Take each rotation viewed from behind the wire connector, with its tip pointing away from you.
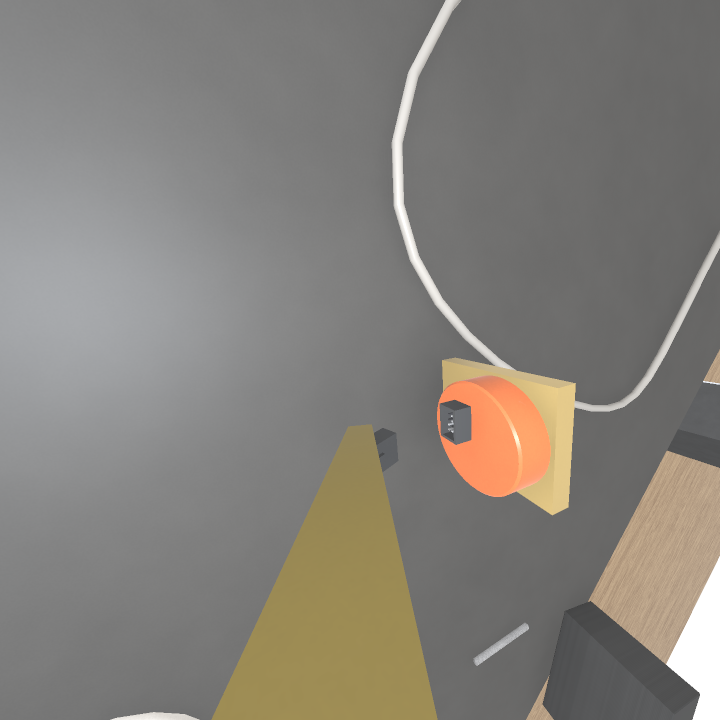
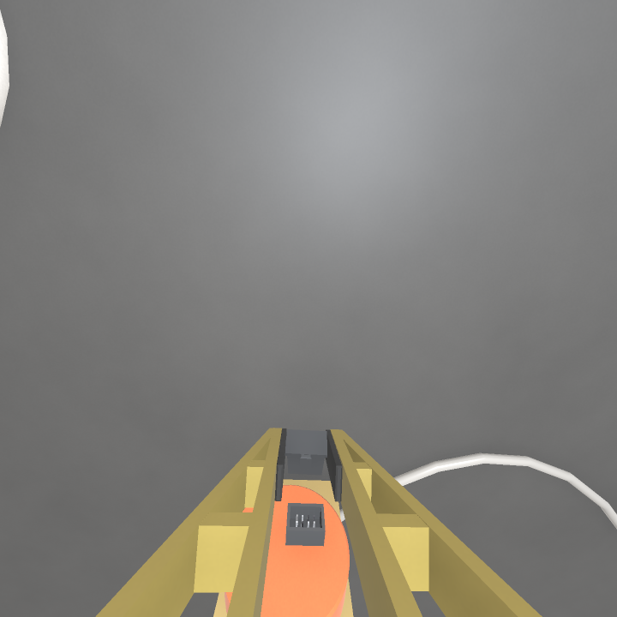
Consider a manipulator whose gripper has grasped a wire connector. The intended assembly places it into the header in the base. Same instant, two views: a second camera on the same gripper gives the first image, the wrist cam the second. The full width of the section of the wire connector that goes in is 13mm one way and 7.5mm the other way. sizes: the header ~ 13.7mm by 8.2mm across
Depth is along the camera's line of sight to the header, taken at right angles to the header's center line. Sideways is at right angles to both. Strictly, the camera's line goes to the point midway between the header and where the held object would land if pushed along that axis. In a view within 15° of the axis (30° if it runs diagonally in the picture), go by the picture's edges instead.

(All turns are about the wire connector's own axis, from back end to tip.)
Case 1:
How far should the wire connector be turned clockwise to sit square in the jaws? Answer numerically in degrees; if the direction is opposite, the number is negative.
-2
